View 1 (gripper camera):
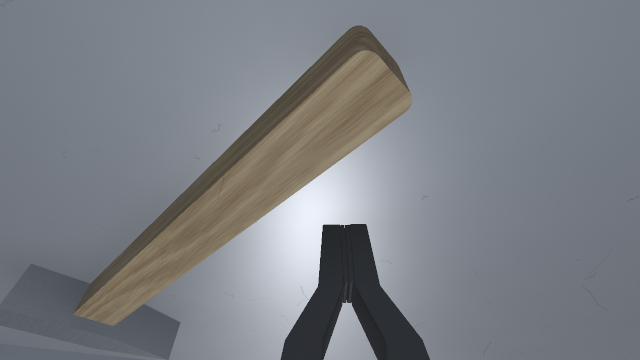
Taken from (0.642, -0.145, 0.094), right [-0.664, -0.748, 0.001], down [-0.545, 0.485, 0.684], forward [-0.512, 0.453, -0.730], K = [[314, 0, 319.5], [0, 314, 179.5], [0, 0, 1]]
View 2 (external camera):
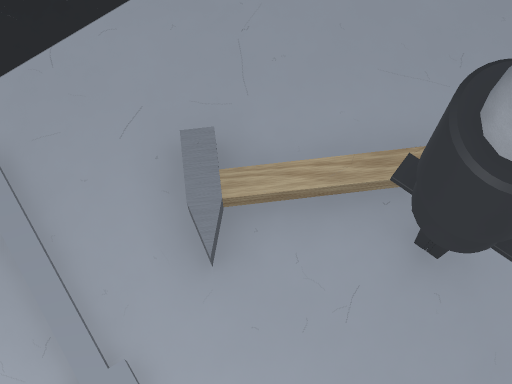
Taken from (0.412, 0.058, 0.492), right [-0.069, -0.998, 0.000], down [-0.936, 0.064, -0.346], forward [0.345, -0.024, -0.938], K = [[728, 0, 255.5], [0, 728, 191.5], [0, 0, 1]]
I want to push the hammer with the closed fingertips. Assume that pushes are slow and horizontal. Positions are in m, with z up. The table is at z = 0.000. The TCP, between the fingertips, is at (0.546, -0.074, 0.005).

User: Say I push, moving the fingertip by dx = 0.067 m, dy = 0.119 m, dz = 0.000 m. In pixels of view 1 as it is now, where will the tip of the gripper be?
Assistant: (90, 269)

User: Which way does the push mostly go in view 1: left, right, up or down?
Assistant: left

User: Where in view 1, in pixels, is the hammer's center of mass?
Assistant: (95, 306)

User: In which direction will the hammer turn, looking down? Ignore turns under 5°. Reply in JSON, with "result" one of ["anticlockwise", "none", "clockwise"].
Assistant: {"result": "anticlockwise"}

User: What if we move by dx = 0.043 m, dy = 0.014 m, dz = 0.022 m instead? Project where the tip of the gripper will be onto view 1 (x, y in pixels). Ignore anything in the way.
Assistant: (244, 246)
